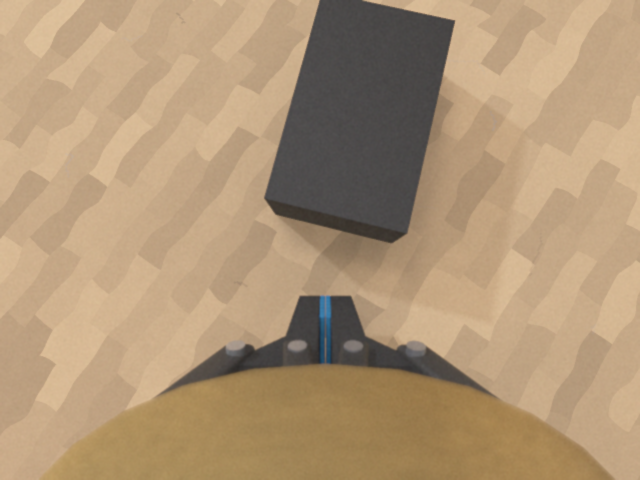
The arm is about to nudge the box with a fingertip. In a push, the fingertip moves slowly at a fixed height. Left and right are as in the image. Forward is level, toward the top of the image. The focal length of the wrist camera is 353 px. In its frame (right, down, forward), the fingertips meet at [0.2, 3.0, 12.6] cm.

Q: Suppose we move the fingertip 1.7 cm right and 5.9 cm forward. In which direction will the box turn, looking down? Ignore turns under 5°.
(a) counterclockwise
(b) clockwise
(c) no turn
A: a
